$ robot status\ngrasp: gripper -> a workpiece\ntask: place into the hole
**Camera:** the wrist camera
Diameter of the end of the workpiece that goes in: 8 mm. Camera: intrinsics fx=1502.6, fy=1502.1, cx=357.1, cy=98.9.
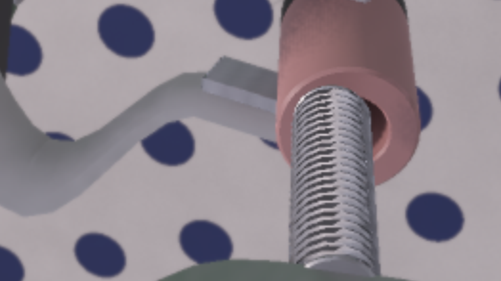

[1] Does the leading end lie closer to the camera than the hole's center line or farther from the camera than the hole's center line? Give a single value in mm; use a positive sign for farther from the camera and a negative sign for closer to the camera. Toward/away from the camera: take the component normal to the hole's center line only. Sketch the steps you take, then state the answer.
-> Leading end at (331, 117), hole at (348, 132)
Gap along the axis ≈ 3.3 mm
Pushed straight in, it lands at (331, 101)
Its miss has a component of 31.6 px closer to the camera
Scale that way ≈ 8.38 px/mm
Offset = 31.6 / 8.38 = 3.8 mm
So: -3.8

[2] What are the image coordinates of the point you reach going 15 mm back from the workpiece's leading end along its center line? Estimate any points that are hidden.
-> (333, 199)

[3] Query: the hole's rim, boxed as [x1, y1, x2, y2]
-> [308, 97, 388, 166]

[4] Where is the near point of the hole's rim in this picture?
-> (347, 97)

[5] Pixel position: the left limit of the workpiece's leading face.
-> (293, 118)

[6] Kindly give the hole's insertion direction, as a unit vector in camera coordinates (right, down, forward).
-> [-0.02, -0.49, 0.87]

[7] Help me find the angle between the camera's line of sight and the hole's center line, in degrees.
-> 31
